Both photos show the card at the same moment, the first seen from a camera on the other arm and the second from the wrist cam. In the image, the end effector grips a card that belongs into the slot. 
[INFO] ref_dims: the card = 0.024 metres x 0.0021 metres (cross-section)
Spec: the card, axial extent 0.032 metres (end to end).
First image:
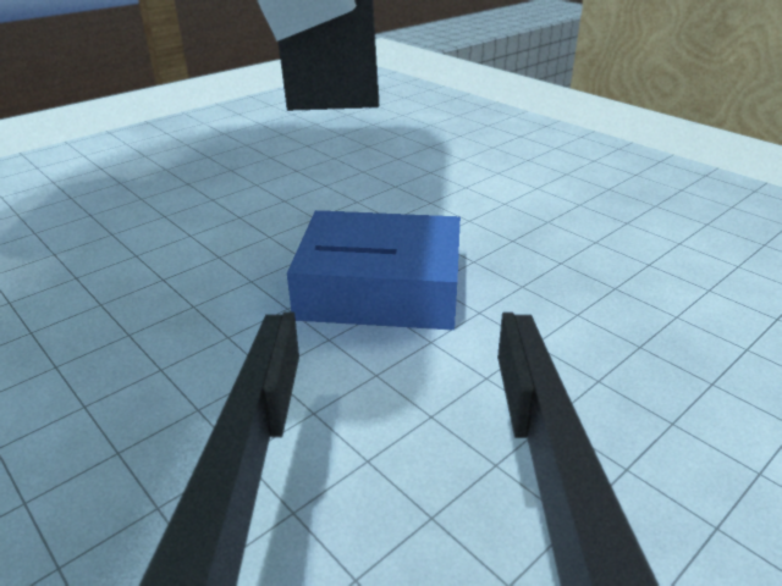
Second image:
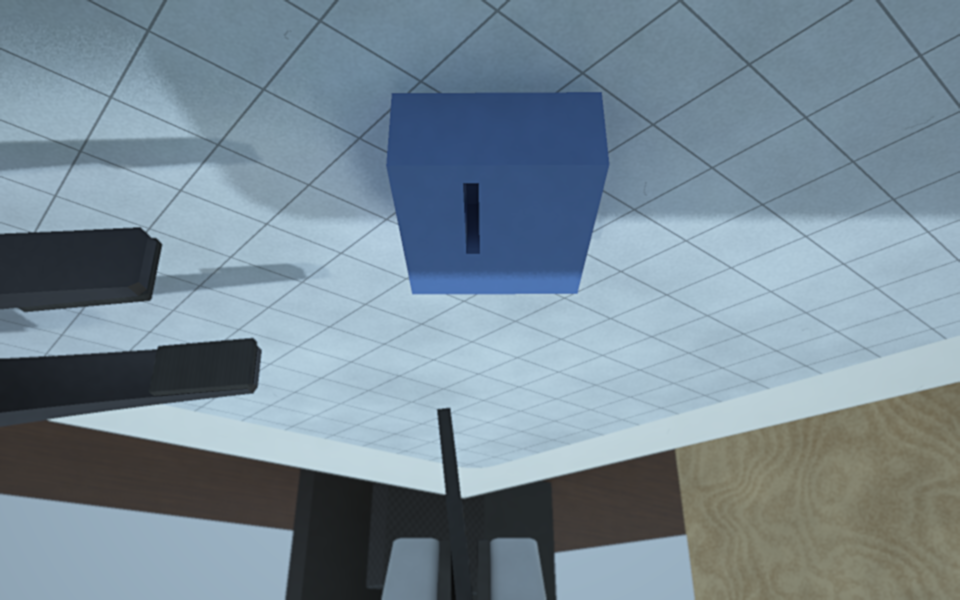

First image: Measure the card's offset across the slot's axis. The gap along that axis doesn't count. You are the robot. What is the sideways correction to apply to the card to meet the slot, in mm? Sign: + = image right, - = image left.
+4 mm
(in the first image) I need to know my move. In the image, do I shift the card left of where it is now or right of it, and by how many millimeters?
Right of it, 4 mm
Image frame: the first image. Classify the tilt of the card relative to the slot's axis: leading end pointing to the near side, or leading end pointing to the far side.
Near side
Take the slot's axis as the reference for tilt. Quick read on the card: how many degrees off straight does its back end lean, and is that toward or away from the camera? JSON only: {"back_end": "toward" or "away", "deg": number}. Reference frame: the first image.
{"back_end": "away", "deg": 8}
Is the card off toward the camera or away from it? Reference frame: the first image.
toward
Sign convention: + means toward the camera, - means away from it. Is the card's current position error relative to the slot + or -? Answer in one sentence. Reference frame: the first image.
The error is +.
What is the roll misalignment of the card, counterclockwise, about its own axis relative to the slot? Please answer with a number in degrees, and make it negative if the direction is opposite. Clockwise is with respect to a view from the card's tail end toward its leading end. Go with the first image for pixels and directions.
0
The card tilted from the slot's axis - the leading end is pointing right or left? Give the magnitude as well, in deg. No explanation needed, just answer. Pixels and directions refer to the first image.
2° right
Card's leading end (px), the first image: [333, 108]
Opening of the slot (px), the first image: [355, 249]
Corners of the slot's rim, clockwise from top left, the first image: [315, 245], [396, 249], [395, 254], [313, 250]
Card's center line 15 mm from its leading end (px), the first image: [327, 46]
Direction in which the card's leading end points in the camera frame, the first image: [0.06, 0.89, 0.45]
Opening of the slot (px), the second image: [472, 221]
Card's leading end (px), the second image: [447, 435]
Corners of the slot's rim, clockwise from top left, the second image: [462, 182], [478, 182], [480, 253], [466, 253]
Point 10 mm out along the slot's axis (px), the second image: [471, 265]
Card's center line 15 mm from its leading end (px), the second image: [457, 528]
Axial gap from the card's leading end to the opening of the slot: 44 mm
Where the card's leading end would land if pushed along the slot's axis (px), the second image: [452, 211]
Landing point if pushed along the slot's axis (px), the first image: [342, 255]
